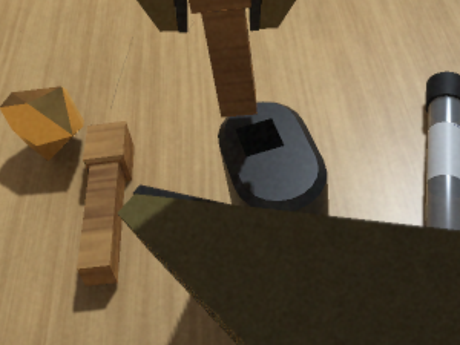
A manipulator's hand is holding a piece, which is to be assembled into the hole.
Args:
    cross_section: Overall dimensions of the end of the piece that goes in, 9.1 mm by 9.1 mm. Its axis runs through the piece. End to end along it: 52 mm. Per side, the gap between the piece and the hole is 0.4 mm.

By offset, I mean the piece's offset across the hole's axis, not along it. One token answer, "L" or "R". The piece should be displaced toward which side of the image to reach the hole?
R

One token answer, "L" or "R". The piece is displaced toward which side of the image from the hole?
L

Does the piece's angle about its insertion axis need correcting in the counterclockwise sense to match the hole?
Yes.

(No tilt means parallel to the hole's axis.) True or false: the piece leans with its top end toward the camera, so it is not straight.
True

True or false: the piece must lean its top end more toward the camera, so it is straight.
False

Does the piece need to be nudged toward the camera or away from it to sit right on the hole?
Toward it
